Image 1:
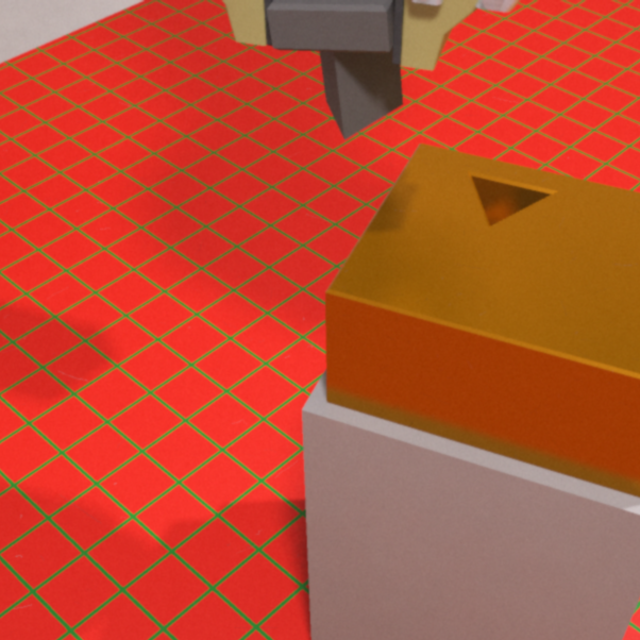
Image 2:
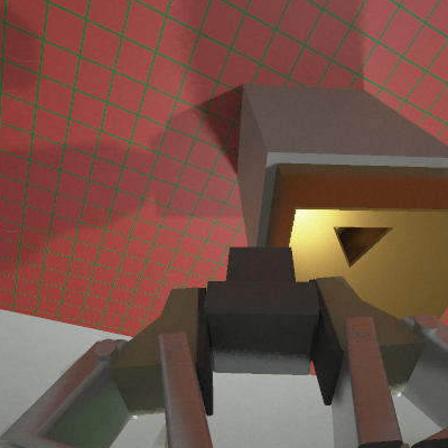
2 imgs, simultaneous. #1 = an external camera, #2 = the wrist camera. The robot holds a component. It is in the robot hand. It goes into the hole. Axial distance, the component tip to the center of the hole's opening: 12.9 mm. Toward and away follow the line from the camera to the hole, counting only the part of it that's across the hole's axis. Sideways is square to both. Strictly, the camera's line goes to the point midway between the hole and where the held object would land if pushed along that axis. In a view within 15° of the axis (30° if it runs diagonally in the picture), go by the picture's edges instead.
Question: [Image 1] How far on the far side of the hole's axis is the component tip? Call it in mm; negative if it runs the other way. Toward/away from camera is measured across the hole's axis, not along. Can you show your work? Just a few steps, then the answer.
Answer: Image 1: leading end at (357, 115), hole at (504, 195)
Image 2: leading end at (260, 260), hole at (358, 241)
Let g be the gap along the axis, d the offset away from image 1's camera, and s the offset to the right in image 1
s ≈ -38.7 mm
In image 1 it looks 15.8 mm out along the axis: 0.81 g + 0.58 d + 0.05 s = 15.8
In image 2 it looks -9.6 mm out along the axis: 0.7 g - 0.67 d + 0.26 s = -9.6
Solving: g = 12.8 mm, d = 12.7 mm
Answer: 12.7
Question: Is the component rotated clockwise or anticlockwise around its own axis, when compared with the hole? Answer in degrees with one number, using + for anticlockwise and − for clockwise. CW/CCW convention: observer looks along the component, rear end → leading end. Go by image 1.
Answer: 6
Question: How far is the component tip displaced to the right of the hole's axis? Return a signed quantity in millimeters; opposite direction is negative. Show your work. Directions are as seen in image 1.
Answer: Leading end at (357, 115), hole at (504, 195)
Gap along the axis ≈ 12.9 mm
Pushed straight in, it lands at (357, 158)
Its miss has a component of 149.9 px to the left
Scale that way ≈ 3.87 px/mm
Offset = 149.9 / 3.87 = 38.7 mm
Answer: -38.7
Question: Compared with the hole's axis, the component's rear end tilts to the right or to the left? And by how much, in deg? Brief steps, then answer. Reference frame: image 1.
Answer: Leading end at (357, 115)
20 mm back along its center line: (349, 40)
If it were straight, that would be at (359, 41)
The difference has a component of 9.6 px to the left
At about 4.14 px/mm, that's 9.6 / 4.14 = 2.3 mm
Its rear end leans asin(2.3 / 20) = 7° that way, so its leading end points to the right
Answer: 7° left
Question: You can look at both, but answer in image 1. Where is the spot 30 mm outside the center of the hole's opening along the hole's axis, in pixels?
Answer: (520, 88)
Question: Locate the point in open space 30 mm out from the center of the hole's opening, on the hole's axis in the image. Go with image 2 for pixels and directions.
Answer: (392, 298)
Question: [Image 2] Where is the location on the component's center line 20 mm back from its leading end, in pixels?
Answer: (260, 304)
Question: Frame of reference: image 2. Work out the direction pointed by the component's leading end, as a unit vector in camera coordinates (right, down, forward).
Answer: [0.06, -0.59, 0.80]
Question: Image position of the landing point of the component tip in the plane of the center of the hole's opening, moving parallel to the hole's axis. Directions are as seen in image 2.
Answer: (256, 238)
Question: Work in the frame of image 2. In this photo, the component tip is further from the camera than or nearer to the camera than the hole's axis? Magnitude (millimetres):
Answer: 19.7 mm nearer
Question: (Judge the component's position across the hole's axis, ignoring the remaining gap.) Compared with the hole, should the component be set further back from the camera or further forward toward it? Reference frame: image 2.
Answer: Further back
